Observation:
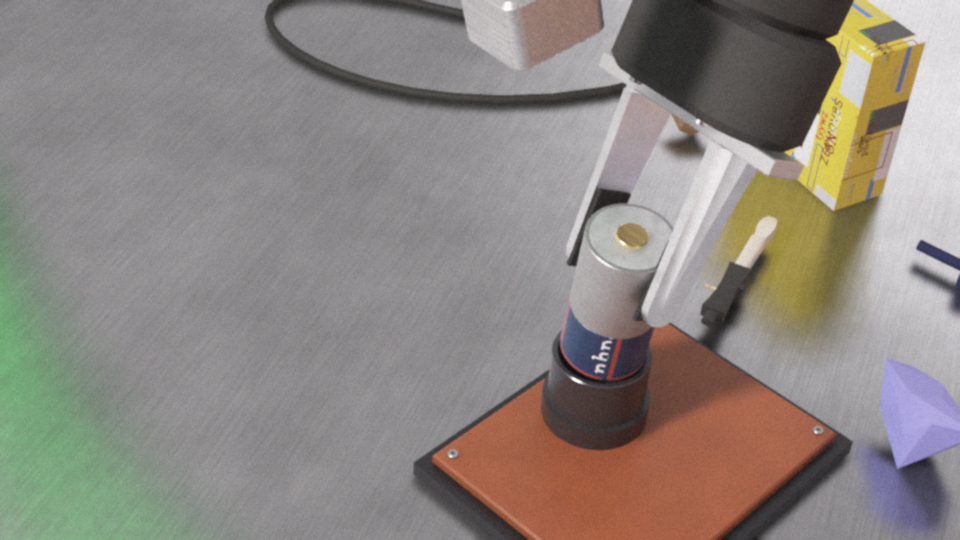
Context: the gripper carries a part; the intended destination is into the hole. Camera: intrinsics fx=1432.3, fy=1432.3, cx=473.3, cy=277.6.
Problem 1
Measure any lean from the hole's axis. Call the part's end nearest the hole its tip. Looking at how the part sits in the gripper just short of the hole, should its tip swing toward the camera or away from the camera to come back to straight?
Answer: Its tip should swing 8° toward the camera.
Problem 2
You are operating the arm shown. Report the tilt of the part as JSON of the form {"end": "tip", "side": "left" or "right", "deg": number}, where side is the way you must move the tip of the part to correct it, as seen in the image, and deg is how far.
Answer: {"end": "tip", "side": "right", "deg": 4}
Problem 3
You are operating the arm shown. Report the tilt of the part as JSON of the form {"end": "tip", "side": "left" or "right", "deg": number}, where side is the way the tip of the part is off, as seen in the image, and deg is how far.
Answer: {"end": "tip", "side": "left", "deg": 4}
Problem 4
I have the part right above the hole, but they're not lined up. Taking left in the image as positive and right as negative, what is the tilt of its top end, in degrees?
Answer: -4°
